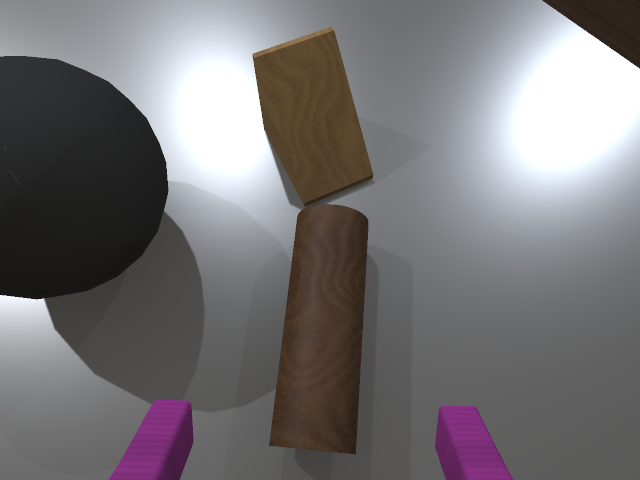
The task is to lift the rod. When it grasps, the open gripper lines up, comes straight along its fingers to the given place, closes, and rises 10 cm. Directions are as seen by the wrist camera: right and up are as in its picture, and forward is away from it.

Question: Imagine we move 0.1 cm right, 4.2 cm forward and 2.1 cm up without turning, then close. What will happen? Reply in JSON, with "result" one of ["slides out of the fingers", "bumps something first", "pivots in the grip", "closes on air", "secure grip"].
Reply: {"result": "secure grip"}

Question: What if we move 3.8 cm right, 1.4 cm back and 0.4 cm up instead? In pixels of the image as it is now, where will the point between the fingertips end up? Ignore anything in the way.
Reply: (490, 431)

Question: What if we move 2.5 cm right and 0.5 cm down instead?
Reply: (416, 443)
